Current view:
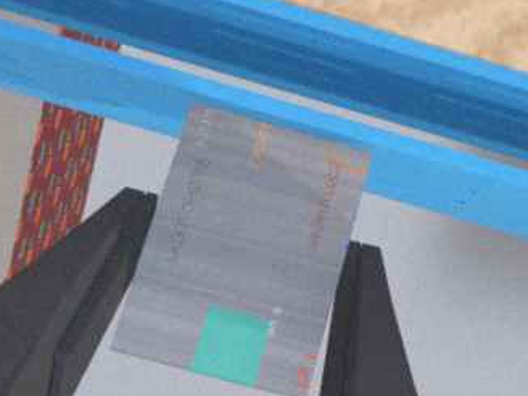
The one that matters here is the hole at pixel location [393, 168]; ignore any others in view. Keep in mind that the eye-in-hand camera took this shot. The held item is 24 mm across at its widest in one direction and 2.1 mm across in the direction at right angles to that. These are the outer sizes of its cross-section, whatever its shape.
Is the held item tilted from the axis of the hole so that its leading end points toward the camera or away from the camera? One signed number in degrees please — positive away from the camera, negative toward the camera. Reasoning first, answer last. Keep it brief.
If it were straight, the held item would be seen about 79° from end-on
It's seen about 75° from end-on
Its tail end leans 79 - 75 = 4° toward the camera, so its leading end points away from the camera
So: 4
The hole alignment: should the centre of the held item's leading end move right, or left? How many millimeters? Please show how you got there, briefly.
Leading end at (283, 129), hole at (393, 168)
Gap along the axis ≈ 1.4 mm
Pushed straight in, it lands at (286, 119)
Its miss has a component of 116.2 px left
Scale that way ≈ 7.38 px/mm
Offset = 116.2 / 7.38 = 15.7 mm
So: Right, 15.7 mm
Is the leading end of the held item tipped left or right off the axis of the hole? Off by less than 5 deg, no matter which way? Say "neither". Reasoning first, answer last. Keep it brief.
Leading end at (283, 129)
30 mm back along its center line: (213, 359)
If it were straight, that would be at (212, 359)
The difference has a component of 2.2 px right
At about 8.28 px/mm, that's 2.2 / 8.28 = 0.3 mm
Its tail end leans asin(0.3 / 30) = 1° that way, so its leading end points left
So: neither
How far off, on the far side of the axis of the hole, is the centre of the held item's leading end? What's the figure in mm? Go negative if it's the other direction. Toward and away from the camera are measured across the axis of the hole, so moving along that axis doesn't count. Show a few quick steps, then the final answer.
Leading end at (283, 129), hole at (393, 168)
Gap along the axis ≈ 1.4 mm
Pushed straight in, it lands at (286, 119)
Its miss has a component of 17.6 px toward the camera
Scale that way ≈ 1.38 px/mm
Offset = 17.6 / 1.38 = 12.8 mm
So: -12.8
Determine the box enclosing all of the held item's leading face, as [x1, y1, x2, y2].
[192, 101, 373, 156]
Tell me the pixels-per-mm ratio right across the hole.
7.0
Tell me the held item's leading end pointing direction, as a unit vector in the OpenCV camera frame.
[0.24, -0.92, 0.31]
